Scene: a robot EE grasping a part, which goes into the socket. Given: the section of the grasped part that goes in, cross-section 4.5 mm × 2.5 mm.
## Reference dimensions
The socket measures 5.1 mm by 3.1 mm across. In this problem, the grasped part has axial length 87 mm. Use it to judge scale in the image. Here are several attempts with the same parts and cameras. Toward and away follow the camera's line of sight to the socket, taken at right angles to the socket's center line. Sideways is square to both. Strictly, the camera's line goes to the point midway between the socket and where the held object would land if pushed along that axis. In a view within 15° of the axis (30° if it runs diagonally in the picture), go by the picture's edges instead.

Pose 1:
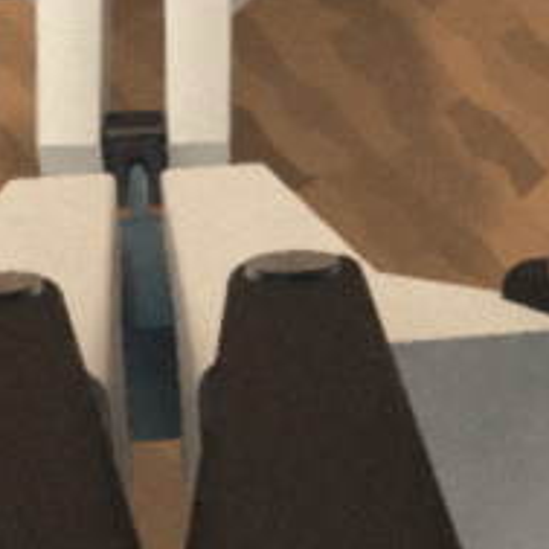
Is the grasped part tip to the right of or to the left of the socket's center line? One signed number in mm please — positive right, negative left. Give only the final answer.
0
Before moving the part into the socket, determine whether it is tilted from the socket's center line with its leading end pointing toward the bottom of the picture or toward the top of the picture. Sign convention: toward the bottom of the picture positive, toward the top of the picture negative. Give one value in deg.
-0.4
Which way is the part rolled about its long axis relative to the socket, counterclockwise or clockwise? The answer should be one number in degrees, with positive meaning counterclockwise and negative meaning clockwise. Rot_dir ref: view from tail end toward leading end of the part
0.0
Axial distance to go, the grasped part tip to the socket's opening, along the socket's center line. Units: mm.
Unclear when looking along the axis: about 0 to 12 mm. A side view would help.

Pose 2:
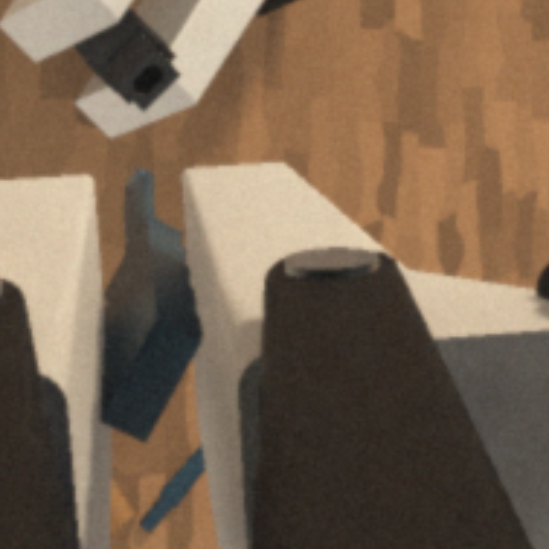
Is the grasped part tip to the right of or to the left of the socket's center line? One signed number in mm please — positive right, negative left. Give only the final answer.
-8
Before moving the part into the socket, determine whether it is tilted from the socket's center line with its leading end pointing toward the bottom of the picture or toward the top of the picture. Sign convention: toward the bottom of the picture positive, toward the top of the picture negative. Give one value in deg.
+11.4
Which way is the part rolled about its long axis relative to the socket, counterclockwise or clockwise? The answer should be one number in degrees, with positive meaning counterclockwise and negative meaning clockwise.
+16.5
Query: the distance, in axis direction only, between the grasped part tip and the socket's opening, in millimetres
25

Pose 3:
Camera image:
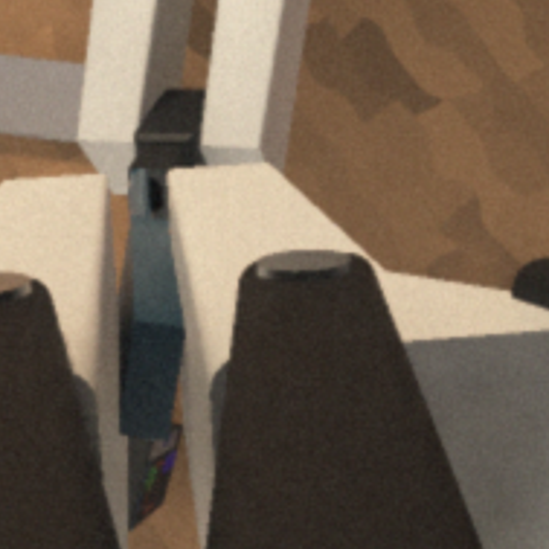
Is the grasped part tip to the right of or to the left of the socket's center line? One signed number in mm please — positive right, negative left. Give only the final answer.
-2
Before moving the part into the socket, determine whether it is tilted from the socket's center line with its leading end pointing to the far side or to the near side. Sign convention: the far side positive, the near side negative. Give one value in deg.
+17.0
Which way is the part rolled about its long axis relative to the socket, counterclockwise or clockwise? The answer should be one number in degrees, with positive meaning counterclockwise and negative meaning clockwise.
-12.6
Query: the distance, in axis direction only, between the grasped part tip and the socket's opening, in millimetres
7

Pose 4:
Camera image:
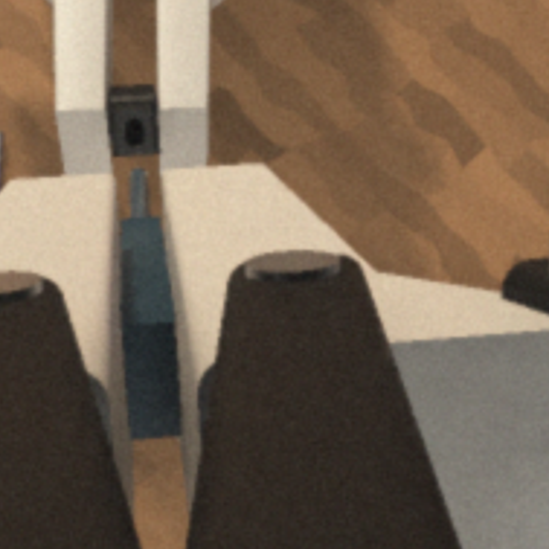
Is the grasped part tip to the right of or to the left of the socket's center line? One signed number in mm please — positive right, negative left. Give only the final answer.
0
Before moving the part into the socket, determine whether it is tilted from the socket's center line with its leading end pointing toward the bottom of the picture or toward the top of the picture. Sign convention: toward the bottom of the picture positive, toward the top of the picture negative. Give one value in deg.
0.0
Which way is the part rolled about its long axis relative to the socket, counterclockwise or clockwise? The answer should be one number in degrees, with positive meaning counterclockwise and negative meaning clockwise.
0.0
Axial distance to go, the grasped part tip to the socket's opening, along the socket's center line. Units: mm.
Unclear when looking along the axis: about 44 to 69 mm. A side view would help.

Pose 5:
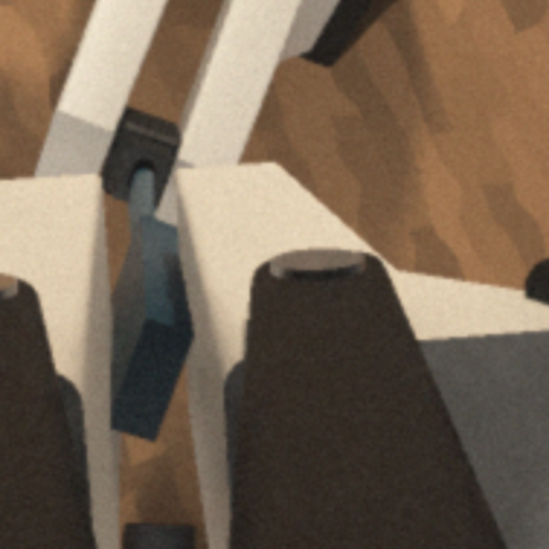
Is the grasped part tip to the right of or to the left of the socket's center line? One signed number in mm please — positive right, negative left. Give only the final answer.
0
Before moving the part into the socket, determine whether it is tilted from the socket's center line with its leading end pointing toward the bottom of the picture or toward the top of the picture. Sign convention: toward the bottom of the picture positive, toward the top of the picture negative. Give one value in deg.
+0.1
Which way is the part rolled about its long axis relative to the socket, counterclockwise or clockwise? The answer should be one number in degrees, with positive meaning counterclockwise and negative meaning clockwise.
0.0
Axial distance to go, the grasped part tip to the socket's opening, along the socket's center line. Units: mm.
Unclear when looking along the axis: about 0 to 16 mm. A side view would help.
